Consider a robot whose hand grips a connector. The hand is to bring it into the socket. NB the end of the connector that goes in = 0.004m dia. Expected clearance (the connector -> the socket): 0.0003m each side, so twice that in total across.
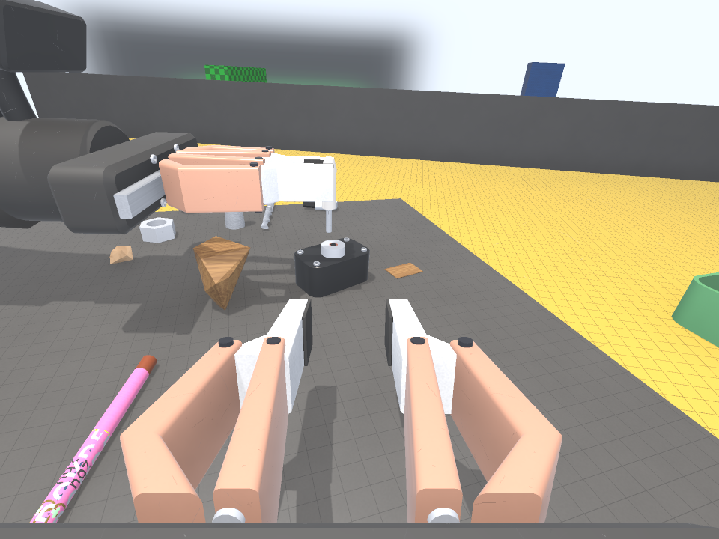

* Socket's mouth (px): [333, 244]
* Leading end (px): [328, 232]
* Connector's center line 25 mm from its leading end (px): [328, 197]
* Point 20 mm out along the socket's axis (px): [333, 218]
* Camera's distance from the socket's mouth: 25.7 cm
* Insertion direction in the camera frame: [-0.04, 0.87, 0.49]
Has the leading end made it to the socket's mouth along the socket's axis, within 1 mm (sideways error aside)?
No
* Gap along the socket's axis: 9.5 mm
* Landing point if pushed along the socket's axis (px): [328, 244]
